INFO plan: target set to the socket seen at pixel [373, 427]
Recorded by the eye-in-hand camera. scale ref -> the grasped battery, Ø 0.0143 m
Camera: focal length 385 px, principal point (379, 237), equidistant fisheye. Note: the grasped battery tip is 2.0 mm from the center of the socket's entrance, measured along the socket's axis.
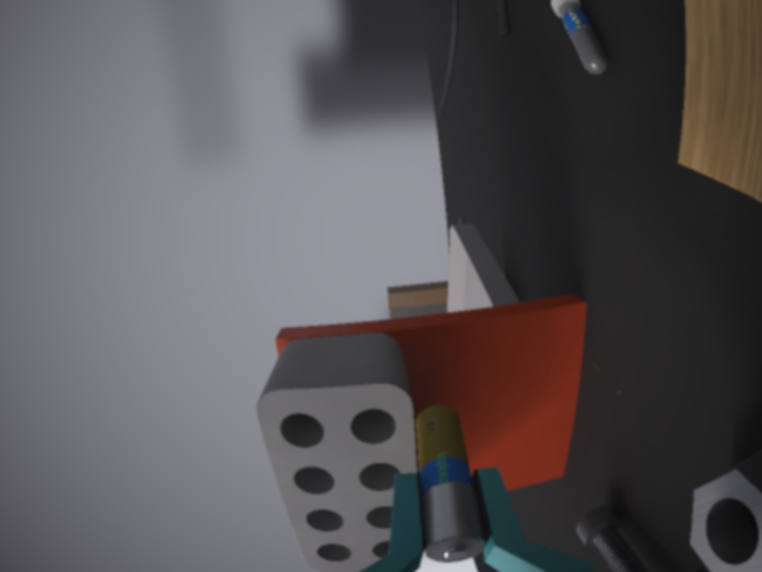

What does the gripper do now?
Tilt the grasped battery's tail end 5° right and 6° toward the camera, pivoting on its tip. Shift the grasped battery 21 mm left. Then guide it straight in.

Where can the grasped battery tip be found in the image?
(437, 420)

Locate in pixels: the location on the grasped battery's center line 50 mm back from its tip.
(455, 551)

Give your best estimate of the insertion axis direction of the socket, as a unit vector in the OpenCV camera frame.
[-0.04, -0.14, 0.99]

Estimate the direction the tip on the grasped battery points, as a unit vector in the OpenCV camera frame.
[0.03, -0.26, 0.97]

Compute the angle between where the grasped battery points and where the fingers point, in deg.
5°

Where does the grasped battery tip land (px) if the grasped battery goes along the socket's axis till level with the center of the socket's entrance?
(436, 417)

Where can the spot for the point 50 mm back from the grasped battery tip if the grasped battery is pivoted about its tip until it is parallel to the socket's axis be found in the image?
(473, 536)
